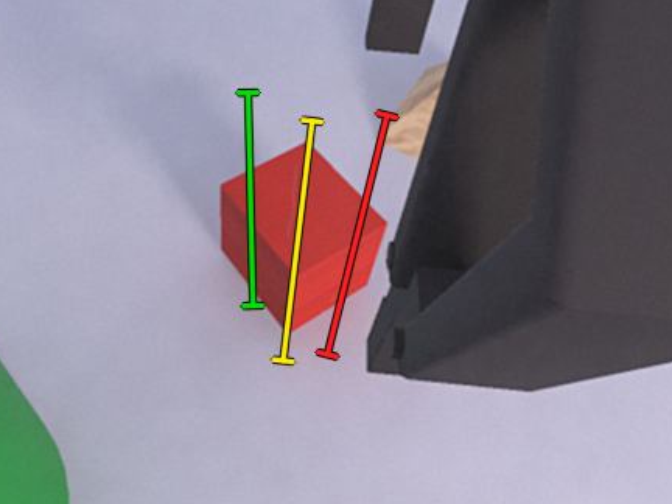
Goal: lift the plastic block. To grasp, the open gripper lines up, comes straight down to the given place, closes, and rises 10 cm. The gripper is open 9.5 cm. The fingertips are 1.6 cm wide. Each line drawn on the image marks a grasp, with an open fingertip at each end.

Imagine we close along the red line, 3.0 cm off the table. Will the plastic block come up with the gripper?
No.
